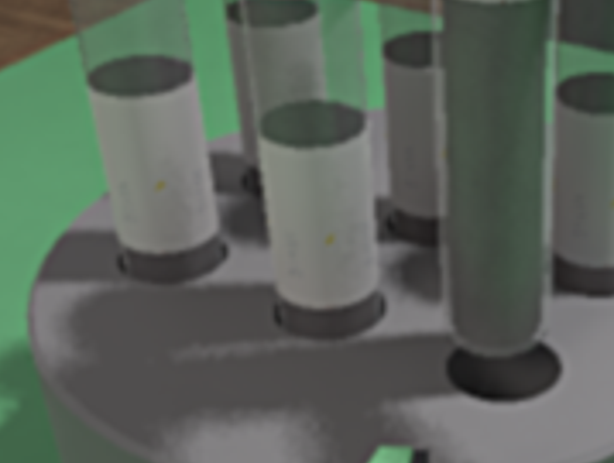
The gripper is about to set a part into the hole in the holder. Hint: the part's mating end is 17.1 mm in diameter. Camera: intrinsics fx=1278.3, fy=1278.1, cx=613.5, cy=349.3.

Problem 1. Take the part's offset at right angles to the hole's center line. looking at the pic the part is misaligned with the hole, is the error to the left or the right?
to the left
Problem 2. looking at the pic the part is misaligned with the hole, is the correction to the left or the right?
to the right
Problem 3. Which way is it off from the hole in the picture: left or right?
Left
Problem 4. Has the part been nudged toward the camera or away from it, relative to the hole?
Away from it
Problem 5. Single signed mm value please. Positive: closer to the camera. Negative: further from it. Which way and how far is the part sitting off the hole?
-2.4
